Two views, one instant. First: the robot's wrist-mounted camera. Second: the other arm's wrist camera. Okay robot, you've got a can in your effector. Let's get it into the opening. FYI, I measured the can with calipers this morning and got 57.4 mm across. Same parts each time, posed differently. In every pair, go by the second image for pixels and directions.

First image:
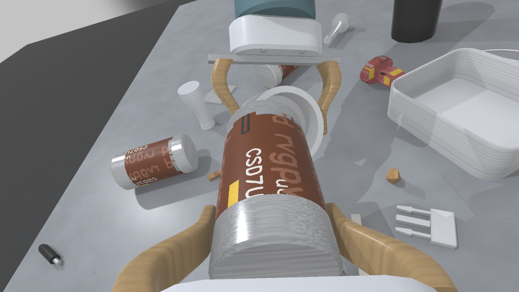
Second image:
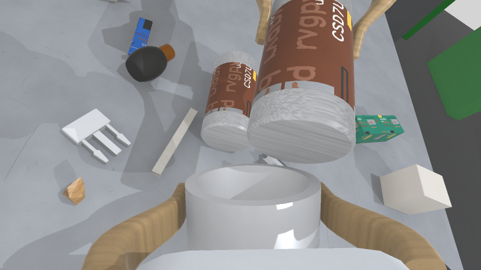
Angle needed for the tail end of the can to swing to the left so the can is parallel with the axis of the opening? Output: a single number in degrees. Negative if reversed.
+7

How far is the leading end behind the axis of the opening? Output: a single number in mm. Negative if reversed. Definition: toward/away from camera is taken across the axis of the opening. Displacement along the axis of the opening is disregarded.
+6

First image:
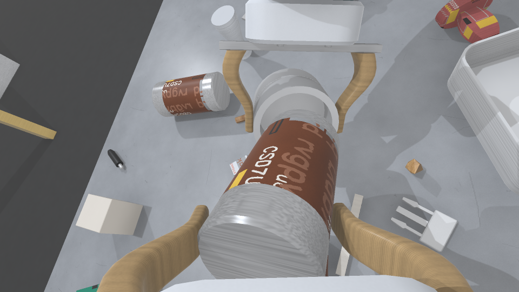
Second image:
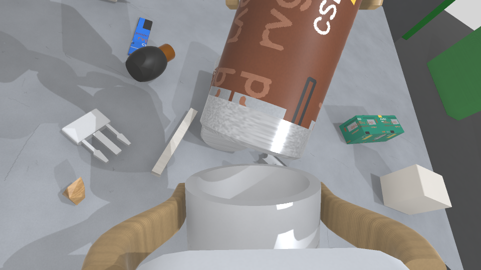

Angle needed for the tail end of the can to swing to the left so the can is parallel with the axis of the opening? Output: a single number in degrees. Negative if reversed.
+20

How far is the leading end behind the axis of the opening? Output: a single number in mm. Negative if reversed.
+3
